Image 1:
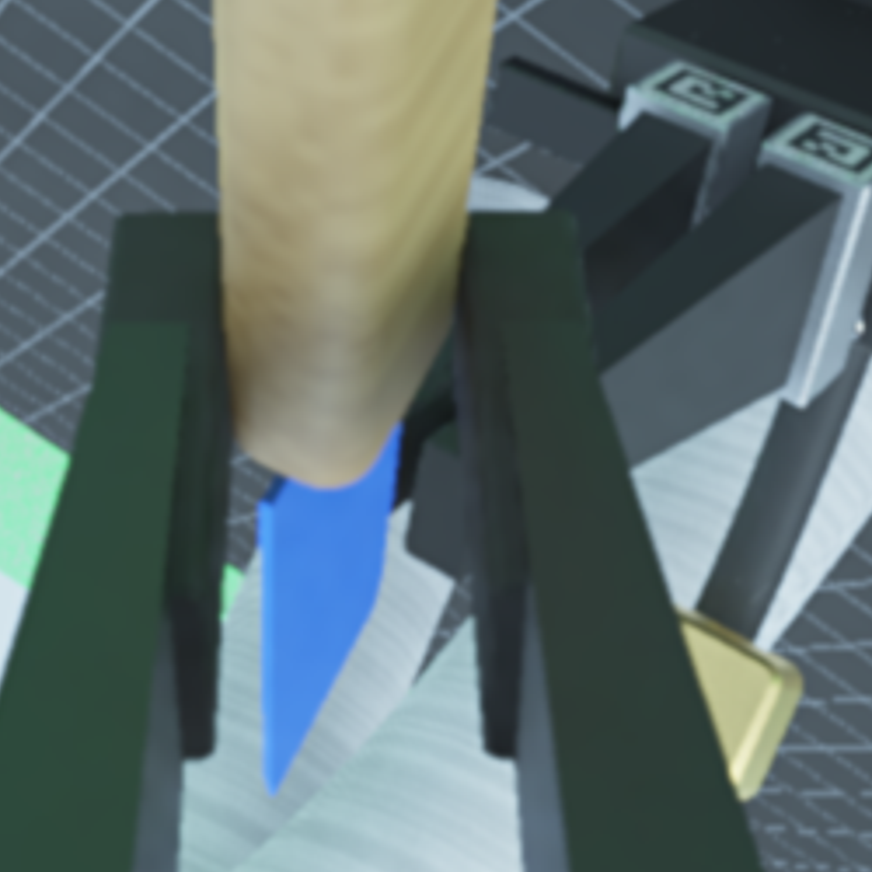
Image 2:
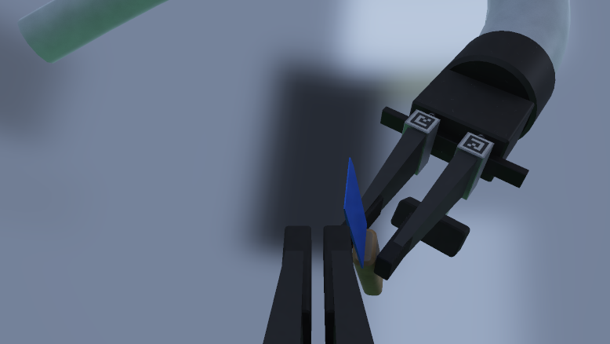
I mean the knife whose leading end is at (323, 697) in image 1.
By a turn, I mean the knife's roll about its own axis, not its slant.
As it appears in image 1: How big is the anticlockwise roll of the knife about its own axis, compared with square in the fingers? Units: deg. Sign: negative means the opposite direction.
-28
